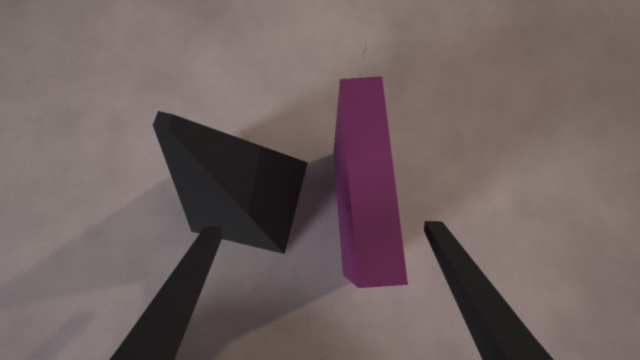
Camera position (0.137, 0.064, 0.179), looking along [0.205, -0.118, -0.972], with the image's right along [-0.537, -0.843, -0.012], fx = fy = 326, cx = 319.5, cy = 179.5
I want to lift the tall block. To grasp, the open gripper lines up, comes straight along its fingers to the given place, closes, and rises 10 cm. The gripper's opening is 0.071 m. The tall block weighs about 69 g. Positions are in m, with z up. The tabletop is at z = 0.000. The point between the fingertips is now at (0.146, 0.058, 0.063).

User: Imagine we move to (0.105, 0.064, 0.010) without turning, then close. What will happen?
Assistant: The fingers miss it, and close on air.

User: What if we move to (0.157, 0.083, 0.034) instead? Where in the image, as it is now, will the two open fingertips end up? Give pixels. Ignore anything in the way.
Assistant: (180, 244) and (343, 239)

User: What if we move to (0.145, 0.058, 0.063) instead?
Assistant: (223, 232) and (425, 227)

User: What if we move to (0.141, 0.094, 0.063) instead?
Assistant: (133, 300) and (345, 294)

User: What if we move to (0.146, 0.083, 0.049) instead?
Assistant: (176, 268) and (360, 264)

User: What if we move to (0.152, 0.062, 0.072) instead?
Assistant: (194, 219) and (410, 213)

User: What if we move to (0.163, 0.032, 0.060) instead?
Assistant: (262, 155) and (449, 150)

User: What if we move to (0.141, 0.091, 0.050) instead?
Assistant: (161, 292) and (350, 287)
